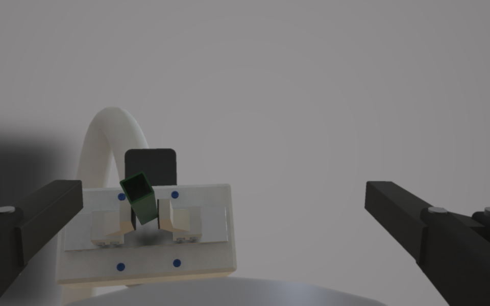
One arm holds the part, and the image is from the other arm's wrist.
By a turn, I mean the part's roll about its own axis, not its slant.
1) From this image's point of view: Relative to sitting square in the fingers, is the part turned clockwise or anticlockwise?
Anticlockwise
